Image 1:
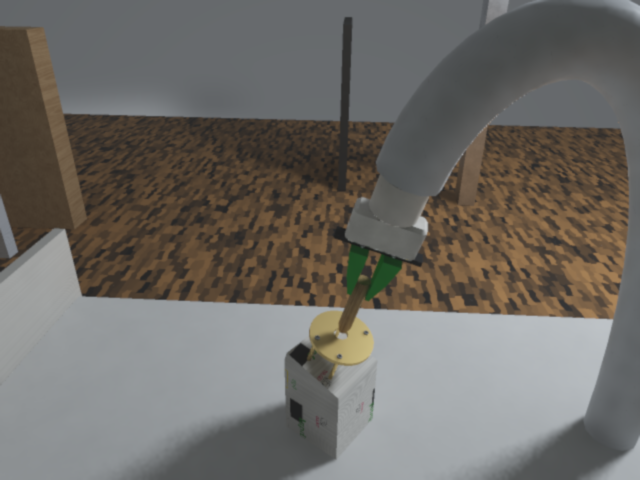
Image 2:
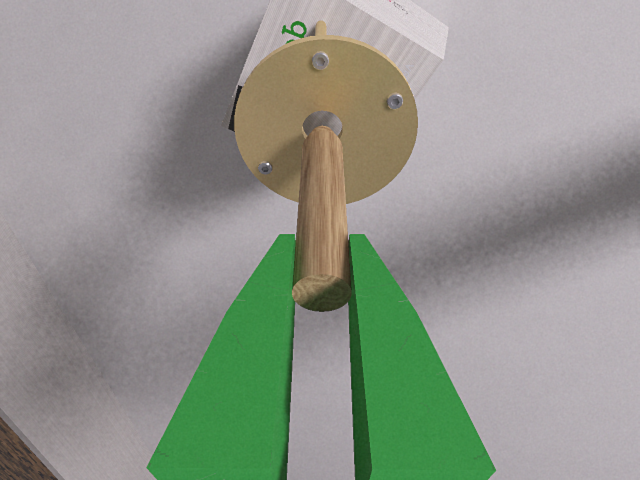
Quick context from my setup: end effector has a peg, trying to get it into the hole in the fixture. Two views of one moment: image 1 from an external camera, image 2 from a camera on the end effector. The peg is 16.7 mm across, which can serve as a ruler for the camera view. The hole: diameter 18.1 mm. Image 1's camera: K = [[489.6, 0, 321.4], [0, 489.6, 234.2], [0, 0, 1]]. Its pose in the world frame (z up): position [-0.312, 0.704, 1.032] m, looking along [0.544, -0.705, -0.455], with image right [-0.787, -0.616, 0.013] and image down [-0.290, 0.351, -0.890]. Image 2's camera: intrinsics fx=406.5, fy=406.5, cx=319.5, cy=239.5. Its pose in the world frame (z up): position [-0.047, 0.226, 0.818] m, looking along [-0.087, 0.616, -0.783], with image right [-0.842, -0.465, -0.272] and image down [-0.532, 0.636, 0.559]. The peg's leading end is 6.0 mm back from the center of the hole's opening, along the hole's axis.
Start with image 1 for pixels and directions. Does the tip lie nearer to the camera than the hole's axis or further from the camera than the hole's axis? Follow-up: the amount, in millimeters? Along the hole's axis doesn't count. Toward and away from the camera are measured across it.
0 mm
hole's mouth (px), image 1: (341, 333)
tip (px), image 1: (342, 330)
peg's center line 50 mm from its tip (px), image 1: (354, 302)
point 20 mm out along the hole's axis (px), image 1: (345, 322)
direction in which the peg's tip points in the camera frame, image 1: [-0.25, 0.76, 0.60]
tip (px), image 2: (322, 136)
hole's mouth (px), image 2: (322, 129)
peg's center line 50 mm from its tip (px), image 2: (322, 210)
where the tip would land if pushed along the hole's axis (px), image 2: (322, 129)
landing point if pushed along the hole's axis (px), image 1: (341, 333)
